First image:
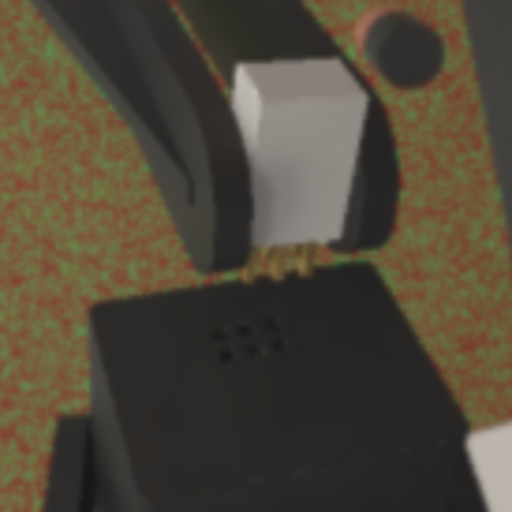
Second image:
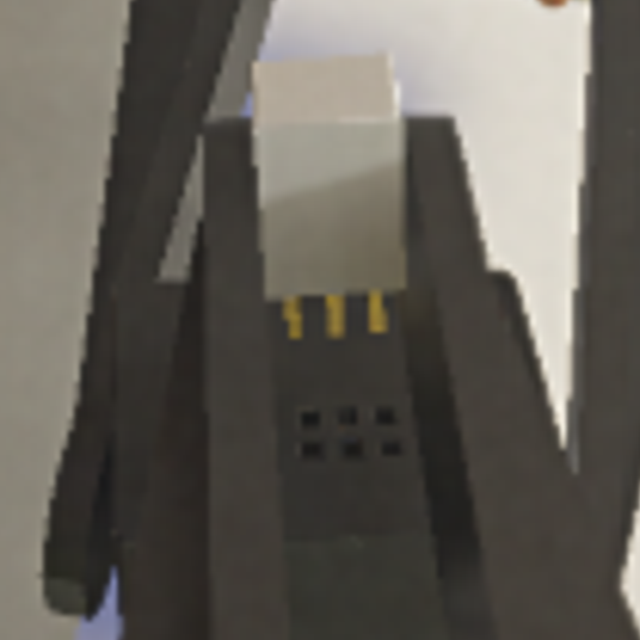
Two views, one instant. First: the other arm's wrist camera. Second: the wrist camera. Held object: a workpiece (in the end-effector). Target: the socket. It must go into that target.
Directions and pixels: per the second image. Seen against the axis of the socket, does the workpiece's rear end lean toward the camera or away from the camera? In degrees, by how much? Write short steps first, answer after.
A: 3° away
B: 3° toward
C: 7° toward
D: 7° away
Leading end at (333, 314)
20 mm back along its center line: (325, 137)
If it were straight, that would be at (336, 128)
The difference has a component of 9.4 px toward the camera
At about 7.9 px/mm, that's 9.4 / 7.9 = 1.2 mm
Its rear end leans asin(1.2 / 20) = 3° that way, so its leading end points away from the camera
=> B
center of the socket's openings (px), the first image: (249, 339)
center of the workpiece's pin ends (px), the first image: (272, 267)
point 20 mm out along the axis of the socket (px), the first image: (264, 217)
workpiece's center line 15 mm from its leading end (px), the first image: (289, 160)
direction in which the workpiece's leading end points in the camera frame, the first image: [-0.07, 0.83, 0.55]
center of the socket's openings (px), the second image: (348, 431)
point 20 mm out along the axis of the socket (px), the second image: (351, 258)
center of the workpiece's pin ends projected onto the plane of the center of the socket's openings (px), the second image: (332, 423)
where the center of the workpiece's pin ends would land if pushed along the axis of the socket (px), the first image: (262, 343)

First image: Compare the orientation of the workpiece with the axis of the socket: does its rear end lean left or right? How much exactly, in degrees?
1° right

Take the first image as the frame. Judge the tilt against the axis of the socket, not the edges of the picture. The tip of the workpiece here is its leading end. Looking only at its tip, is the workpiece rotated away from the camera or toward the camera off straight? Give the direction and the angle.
Toward the camera, 4°

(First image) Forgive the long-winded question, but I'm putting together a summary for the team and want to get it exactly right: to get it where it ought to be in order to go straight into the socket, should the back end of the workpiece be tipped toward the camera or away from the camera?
Toward
